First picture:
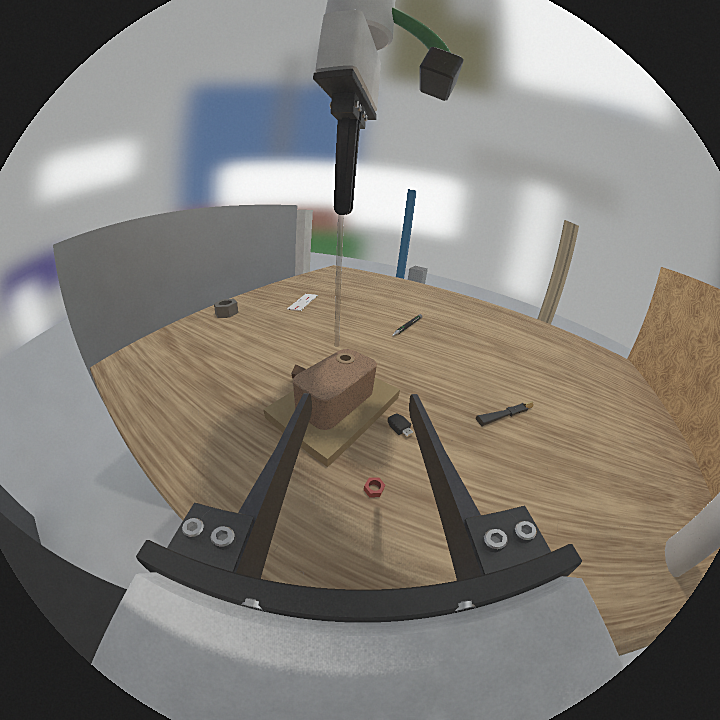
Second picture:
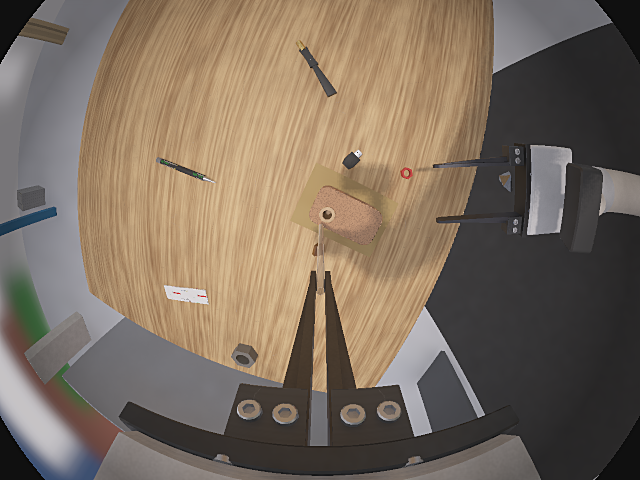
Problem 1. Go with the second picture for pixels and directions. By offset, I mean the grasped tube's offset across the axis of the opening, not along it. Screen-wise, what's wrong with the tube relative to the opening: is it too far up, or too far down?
It's too far down on the screen.
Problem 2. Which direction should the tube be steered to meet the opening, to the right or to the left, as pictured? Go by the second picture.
It should be steered to the right.
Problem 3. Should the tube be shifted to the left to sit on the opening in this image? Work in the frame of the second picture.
No
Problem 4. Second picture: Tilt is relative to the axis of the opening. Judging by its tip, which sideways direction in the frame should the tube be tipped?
Right
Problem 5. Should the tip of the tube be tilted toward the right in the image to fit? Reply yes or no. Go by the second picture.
yes
